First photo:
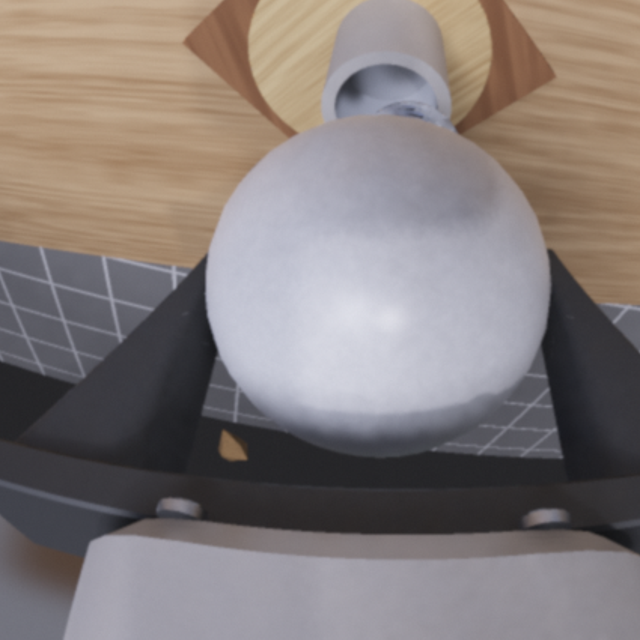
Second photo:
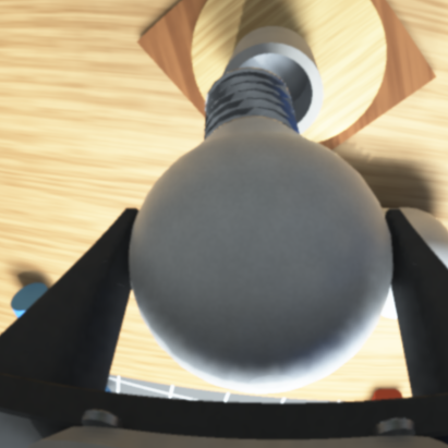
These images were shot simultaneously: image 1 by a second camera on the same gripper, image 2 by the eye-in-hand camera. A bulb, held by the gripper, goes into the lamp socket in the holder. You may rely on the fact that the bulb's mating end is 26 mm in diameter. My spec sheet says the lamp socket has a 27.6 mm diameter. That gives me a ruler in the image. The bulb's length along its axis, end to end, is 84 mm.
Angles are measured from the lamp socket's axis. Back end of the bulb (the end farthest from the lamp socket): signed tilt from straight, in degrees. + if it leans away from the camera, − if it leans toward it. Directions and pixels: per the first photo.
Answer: -15°

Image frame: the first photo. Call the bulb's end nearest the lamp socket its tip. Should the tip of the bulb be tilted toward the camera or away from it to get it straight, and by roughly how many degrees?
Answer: Toward the camera, 15°

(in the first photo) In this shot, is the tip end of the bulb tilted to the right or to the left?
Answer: It's tilted to the right.

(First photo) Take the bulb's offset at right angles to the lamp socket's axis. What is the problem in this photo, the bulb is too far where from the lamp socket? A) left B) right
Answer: B

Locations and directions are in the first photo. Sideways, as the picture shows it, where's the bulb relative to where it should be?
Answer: Too far right

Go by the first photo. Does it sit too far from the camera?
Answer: Yes.

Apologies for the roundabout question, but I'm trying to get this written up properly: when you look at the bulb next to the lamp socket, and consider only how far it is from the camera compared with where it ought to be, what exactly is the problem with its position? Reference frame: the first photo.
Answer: It's too far from the camera
